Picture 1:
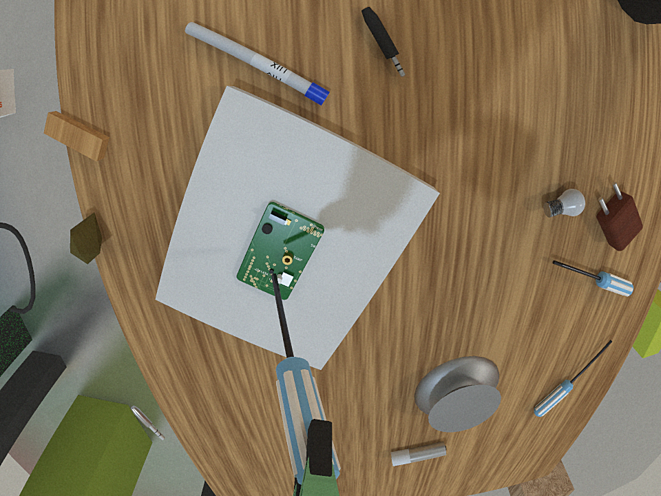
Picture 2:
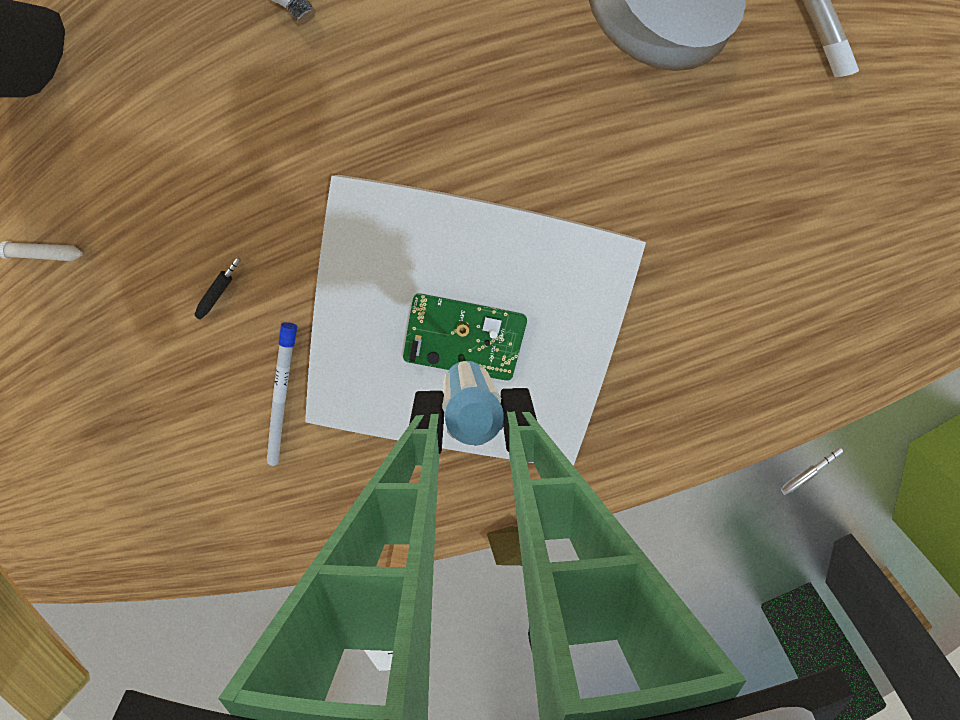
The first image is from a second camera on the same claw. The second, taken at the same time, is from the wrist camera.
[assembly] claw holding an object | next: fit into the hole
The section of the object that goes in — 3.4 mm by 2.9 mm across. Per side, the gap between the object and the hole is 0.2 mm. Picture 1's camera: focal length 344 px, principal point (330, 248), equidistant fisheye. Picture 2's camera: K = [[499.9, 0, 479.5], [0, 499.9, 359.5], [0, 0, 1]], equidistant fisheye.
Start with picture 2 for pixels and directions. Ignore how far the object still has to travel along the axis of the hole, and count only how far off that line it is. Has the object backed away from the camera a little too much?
Yes
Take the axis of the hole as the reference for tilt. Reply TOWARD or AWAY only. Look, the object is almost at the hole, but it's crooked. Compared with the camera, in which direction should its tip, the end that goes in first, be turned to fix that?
TOWARD
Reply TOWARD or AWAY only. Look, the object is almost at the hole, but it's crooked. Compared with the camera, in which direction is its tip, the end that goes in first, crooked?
AWAY
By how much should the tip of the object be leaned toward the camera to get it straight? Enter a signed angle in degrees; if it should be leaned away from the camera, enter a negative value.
15°
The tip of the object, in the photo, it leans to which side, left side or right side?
left
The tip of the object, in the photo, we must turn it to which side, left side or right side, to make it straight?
right
